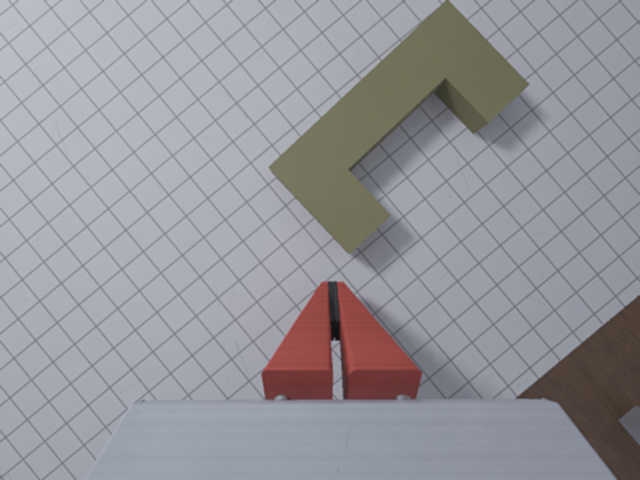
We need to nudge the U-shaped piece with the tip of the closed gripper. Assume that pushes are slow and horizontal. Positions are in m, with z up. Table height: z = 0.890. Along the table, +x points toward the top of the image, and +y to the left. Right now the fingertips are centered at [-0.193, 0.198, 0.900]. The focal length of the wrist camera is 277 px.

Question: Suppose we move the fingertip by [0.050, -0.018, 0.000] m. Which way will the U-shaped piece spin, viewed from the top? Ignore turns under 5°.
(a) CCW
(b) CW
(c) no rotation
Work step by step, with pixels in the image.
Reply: The push goes from [332, 290] to [365, 195].
In the image, it goes mostly up.
The center of mass is at [387, 123].
The push's line passes through the center of mass.
Pushing up, through the center of mass, slides it with almost no turn.
Answer: c
